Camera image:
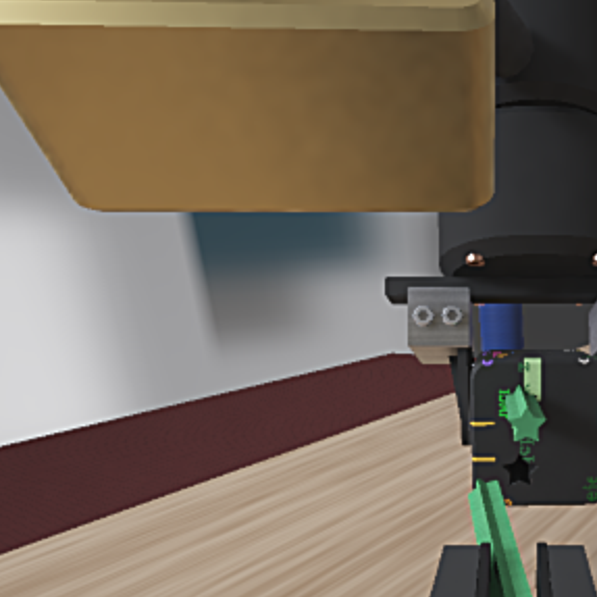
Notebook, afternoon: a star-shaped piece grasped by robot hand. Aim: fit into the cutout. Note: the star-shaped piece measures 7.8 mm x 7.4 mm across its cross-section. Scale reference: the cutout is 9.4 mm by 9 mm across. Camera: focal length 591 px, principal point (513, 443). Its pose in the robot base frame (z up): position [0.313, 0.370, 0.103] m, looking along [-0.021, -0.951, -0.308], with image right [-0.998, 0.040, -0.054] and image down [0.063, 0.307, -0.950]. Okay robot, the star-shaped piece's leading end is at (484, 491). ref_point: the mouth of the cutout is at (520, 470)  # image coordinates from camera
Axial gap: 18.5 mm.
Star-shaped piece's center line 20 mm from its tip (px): (495, 535)
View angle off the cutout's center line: 16°
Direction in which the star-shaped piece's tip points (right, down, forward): [-0.16, -0.38, 0.91]
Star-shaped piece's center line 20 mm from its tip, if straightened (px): (483, 521)
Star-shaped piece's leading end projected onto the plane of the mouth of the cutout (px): (485, 470)

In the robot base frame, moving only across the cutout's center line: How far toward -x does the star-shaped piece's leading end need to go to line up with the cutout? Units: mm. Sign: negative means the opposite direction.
9.2

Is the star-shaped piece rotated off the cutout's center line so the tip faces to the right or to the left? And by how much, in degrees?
7° left

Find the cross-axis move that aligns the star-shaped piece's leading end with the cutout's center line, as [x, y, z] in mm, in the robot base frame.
[-9.2, 0.1, -0.7]

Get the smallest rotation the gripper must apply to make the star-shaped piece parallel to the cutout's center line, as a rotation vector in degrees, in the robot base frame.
[10, 1, -7]

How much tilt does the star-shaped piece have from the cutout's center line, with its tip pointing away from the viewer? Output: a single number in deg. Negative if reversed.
-10

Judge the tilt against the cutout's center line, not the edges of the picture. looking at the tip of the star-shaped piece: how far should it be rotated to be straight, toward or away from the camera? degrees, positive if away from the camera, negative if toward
+10°

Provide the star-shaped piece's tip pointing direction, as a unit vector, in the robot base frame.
[0.11, -0.99, 0.09]

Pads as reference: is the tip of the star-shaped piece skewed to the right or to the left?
Left

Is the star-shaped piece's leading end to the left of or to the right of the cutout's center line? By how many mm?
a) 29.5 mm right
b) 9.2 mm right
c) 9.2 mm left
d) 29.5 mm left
c

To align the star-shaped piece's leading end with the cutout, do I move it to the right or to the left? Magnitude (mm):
9.2 mm right

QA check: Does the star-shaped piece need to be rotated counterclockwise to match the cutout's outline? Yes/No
No

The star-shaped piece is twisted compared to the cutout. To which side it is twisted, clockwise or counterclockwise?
Counterclockwise
